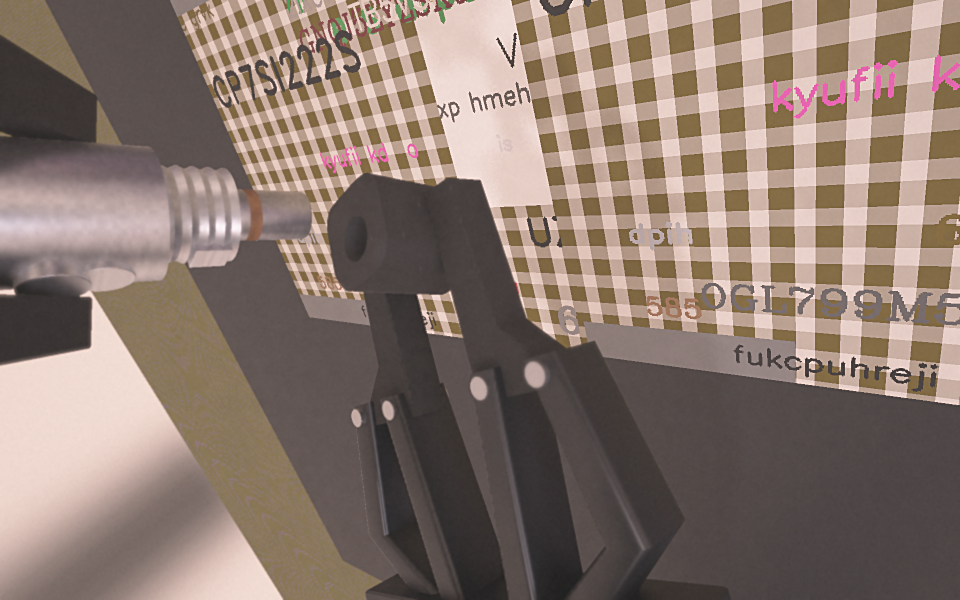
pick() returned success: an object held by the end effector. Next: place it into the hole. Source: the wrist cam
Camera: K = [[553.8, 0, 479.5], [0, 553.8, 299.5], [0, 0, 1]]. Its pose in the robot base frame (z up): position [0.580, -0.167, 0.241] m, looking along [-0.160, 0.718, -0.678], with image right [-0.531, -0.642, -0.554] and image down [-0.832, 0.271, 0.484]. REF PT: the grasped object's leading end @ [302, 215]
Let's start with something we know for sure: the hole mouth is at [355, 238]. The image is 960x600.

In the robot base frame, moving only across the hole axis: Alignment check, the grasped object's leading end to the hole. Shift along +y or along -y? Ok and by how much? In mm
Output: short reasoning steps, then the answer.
Move toward the bottom of the picture ≈ 3.4 mm, along [-0.77, 0.41, 0.48]
Move to the far side ≈ -5.5 mm, along [0.35, 0.91, -0.22]
y: 3.4 × 0.41 + -5.5 × 0.91 = -3.6 mm
=> -y, 3.6 mm

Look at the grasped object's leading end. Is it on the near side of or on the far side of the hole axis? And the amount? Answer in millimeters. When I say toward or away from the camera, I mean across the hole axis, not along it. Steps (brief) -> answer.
Tip at [302, 215], hole at [355, 238]
Gap along the axis ≈ 9.4 mm
Pushed straight in, it lands at [344, 221]
Its miss has a component of 12.4 px to the far side
Scale that way ≈ 2.27 px/mm
Offset = 12.4 / 2.27 = 5.5 mm
=> Far side, 5.5 mm

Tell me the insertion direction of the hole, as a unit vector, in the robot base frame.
[-0.53, 0.00, -0.85]

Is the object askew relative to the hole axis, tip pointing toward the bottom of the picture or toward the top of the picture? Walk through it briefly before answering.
Tip at [302, 215]
30 mm back along its center line: [130, 214]
If it were straight, that would be at [129, 192]
The difference has a component of 21.8 px toward the bottom of the picture
At about 6.0 px/mm, that's 21.8 / 6.0 = 3.6 mm
Its rear end leans asin(3.6 / 30) = 7° that way, so its tip points toward the top of the picture
=> Up

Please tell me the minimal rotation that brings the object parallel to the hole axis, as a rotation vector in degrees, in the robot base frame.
[2, 7, -1]

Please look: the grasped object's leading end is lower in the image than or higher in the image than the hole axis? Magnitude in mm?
Higher, 3.4 mm

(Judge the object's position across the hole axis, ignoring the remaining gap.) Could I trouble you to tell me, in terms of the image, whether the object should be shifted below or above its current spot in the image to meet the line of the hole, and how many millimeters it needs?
Below, 3.4 mm
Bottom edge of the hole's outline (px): [353, 261]
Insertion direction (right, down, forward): [0.75, 0.03, 0.66]
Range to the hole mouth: 11.9 cm
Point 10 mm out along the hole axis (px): [309, 233]
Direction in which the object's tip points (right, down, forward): [0.75, -0.10, 0.65]
